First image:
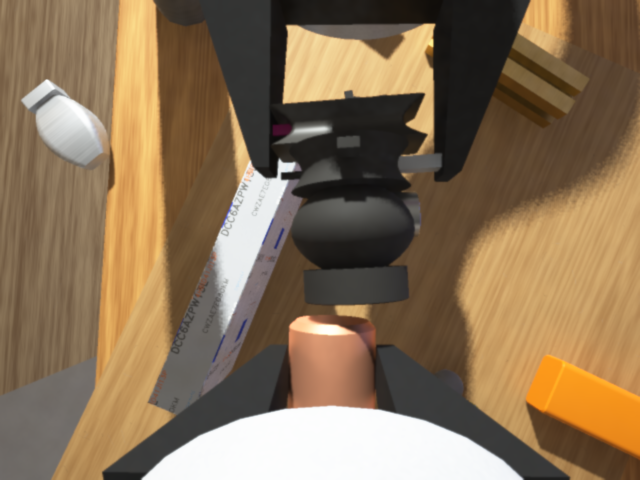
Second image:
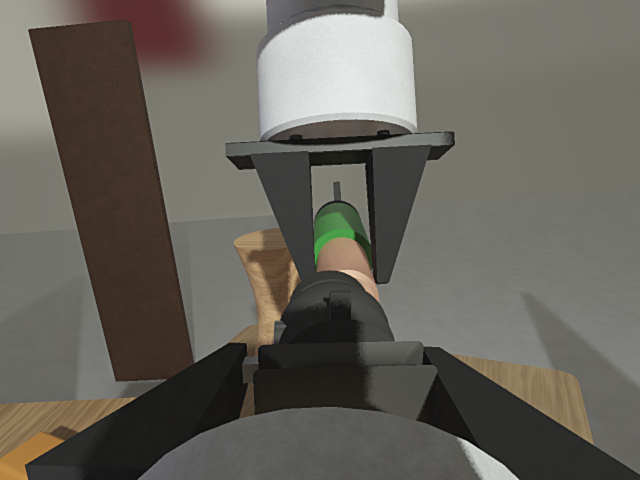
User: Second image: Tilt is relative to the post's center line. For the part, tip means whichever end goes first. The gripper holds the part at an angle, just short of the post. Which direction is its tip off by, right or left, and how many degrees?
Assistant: Left, 3.6 degrees
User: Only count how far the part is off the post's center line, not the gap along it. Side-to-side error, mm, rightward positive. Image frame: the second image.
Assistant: -7 mm
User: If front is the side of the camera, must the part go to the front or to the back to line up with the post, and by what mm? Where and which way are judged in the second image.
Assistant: To the back, 1 mm.
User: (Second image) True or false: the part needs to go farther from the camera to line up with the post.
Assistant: True
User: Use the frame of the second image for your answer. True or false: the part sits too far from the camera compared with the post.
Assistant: False
